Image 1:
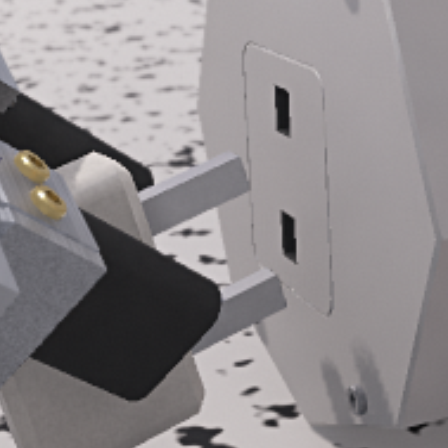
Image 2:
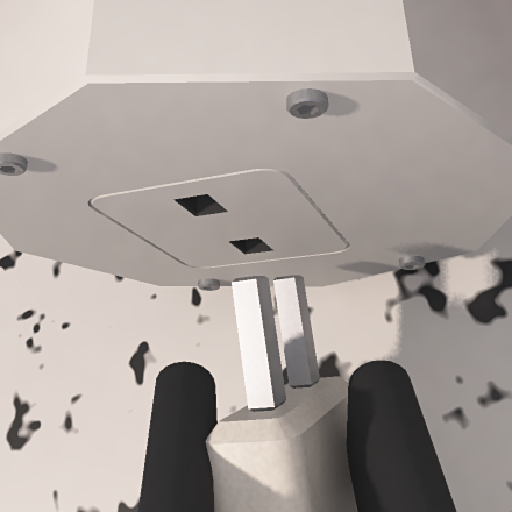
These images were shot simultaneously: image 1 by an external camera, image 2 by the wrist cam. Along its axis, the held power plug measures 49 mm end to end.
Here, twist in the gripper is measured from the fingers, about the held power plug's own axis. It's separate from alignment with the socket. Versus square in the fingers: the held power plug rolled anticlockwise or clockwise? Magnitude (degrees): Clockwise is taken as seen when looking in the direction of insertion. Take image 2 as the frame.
20° anticlockwise
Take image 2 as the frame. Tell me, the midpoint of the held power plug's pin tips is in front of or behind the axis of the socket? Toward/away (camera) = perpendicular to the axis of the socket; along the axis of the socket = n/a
Behind
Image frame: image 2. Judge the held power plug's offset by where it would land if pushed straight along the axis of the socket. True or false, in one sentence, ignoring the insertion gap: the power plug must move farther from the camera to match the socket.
False, it must not move farther from the camera.
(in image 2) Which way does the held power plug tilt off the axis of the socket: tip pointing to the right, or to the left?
Left
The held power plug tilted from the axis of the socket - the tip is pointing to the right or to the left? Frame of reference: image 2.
Left
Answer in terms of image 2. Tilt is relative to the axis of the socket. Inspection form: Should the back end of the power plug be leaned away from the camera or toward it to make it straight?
The back end should be leaned 13° toward the camera.
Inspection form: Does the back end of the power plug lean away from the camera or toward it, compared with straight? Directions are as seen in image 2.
The back end leans 13° away from the camera.
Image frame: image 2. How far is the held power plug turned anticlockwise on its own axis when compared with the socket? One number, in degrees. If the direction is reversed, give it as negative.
-1
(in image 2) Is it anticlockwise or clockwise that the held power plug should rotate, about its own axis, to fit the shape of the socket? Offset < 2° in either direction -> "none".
none
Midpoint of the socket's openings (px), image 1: [285, 174]
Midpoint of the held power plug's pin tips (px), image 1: [260, 228]
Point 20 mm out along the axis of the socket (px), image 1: [174, 193]
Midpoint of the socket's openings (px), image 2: [228, 227]
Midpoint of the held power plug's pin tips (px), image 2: [270, 276]
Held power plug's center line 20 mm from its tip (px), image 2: [289, 403]
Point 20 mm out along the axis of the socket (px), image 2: [229, 350]
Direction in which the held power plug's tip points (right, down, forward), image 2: [-0.12, -0.95, 0.30]
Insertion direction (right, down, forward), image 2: [0.02, -0.86, 0.51]
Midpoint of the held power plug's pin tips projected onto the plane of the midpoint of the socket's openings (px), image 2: [269, 235]
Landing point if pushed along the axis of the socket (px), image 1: [299, 221]
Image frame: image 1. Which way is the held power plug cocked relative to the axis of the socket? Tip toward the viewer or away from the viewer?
Toward
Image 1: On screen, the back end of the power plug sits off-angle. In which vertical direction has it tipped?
Down
